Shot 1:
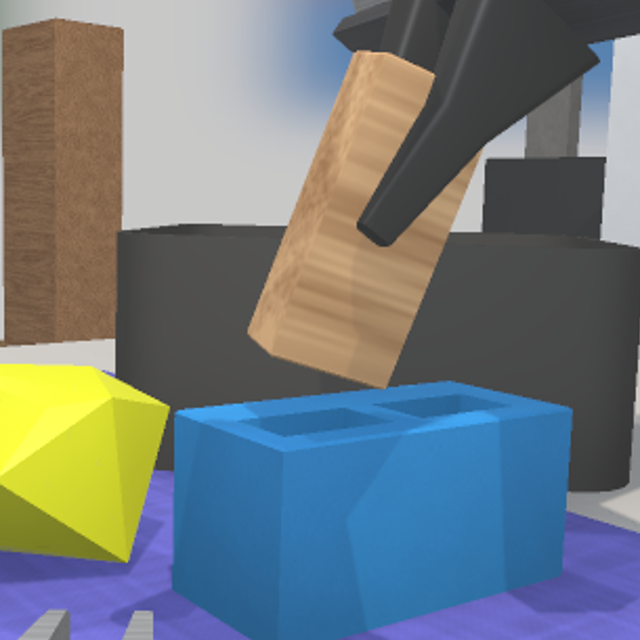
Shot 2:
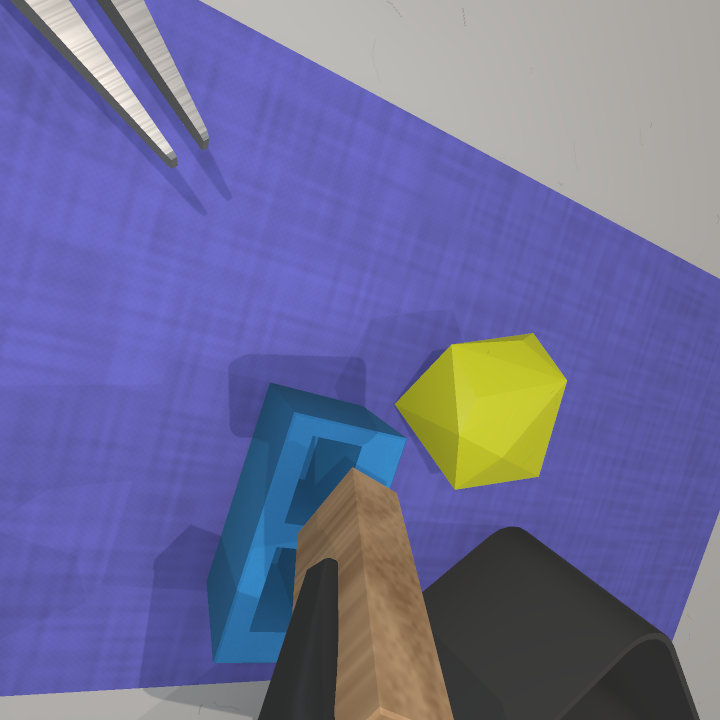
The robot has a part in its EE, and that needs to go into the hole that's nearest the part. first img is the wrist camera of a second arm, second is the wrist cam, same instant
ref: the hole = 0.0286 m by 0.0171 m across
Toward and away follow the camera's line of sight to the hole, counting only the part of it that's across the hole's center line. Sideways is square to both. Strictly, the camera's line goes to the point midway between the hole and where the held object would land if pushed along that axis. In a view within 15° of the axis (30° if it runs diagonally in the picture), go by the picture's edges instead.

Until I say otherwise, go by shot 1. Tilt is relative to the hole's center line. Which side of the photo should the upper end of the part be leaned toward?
The left.
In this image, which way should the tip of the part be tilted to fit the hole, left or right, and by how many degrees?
Right, 19 degrees
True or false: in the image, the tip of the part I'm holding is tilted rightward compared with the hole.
False
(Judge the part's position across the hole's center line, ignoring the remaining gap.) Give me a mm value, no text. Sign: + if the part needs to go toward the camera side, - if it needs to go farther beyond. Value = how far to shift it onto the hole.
5.4
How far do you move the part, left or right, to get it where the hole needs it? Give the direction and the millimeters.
0.6 mm right
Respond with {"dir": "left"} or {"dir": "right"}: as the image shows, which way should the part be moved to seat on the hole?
{"dir": "right"}
